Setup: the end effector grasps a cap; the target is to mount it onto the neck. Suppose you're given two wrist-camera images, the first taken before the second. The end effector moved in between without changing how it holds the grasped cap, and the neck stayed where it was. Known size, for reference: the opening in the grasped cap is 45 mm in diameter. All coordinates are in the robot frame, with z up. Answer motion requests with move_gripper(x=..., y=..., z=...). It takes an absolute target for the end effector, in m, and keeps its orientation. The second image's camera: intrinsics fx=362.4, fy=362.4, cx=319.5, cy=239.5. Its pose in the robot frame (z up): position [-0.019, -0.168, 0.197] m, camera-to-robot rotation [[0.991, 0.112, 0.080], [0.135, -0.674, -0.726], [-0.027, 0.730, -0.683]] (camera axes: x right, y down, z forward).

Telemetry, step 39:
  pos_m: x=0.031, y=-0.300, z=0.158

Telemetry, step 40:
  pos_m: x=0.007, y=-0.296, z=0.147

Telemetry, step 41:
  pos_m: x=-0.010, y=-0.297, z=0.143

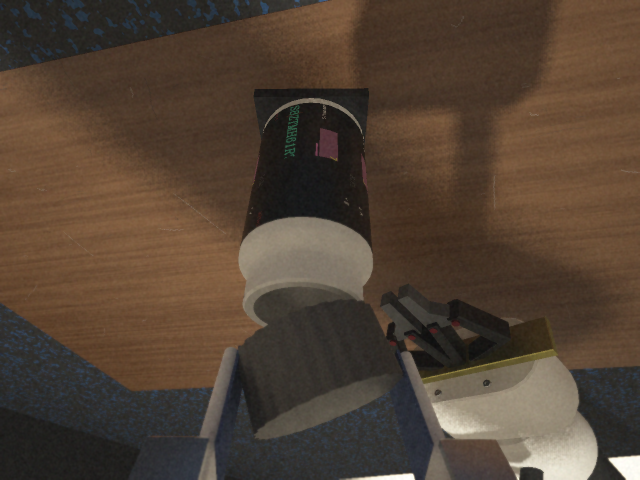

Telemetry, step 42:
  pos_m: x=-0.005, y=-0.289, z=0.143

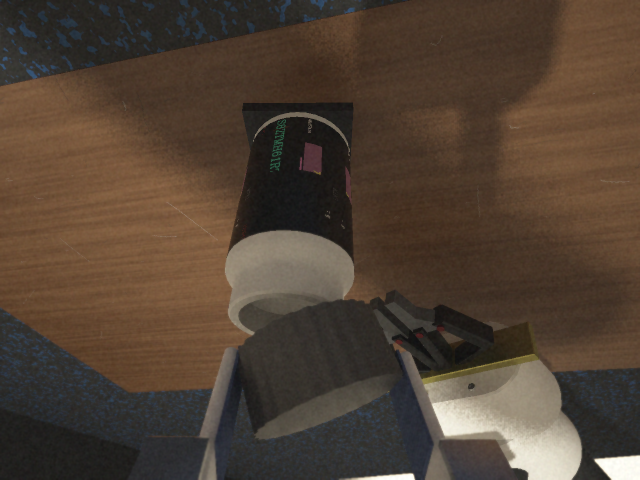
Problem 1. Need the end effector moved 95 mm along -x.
move_gripper(x=-0.100, y=-0.289, z=0.143)
